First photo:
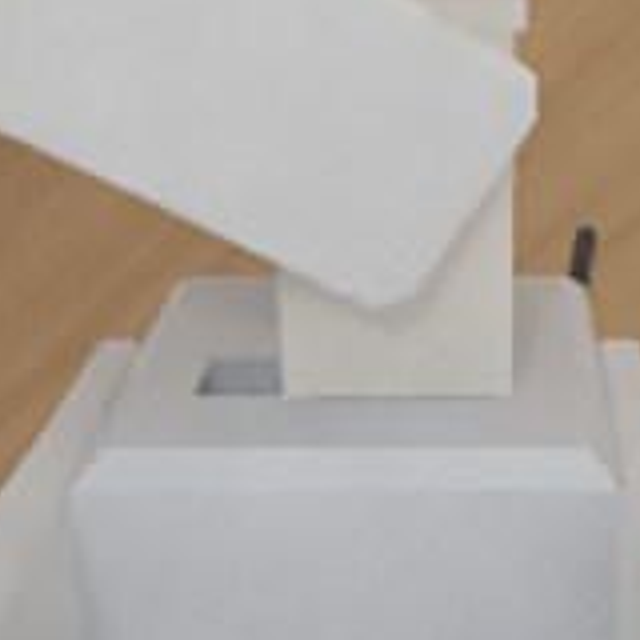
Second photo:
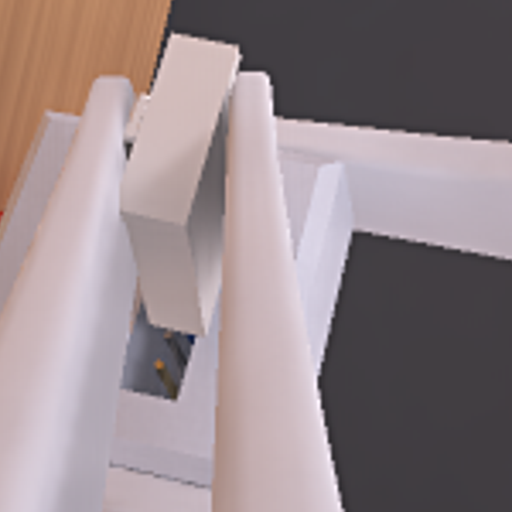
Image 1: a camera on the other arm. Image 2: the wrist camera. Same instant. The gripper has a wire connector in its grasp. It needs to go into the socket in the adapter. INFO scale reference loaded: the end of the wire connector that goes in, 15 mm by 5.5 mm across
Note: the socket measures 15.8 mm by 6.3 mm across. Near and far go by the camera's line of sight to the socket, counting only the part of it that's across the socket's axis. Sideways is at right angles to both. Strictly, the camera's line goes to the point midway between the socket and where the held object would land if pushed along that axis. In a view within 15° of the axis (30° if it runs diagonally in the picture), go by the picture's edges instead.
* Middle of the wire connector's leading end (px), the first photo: (399, 378)
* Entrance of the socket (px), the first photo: (316, 376)
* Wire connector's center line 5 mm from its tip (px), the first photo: (397, 313)
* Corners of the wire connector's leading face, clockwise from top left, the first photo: (292, 358), (509, 356), (511, 399), (284, 401)
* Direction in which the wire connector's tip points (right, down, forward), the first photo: [0.00, 0.92, 0.39]
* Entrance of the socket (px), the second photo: (170, 313)
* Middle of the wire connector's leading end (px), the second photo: (199, 258)
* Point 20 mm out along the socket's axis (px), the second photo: (126, 221)
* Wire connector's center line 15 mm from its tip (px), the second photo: (188, 191)
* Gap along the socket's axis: 0.5 mm
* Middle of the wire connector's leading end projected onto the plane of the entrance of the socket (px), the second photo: (200, 260)
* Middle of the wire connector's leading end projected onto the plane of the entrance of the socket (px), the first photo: (399, 384)

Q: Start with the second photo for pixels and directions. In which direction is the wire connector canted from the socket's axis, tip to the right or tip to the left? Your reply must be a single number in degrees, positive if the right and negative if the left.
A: -5

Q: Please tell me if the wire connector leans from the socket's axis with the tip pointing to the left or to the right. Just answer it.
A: Left

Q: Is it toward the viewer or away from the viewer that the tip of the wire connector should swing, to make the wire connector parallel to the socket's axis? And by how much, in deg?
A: 4° toward

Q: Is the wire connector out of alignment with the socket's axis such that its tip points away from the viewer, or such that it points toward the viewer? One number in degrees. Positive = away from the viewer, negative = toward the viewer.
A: 4

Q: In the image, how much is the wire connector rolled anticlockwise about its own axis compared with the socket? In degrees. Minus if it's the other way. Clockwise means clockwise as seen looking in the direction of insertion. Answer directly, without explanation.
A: 1

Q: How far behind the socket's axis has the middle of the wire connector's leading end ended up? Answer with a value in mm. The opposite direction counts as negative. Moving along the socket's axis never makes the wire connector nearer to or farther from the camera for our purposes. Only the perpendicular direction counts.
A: 3.6

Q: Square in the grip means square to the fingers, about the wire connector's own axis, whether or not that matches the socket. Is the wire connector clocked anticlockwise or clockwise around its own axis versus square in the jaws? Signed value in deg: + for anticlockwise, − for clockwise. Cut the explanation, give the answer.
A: -16

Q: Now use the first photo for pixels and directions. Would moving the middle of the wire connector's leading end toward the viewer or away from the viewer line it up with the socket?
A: Away
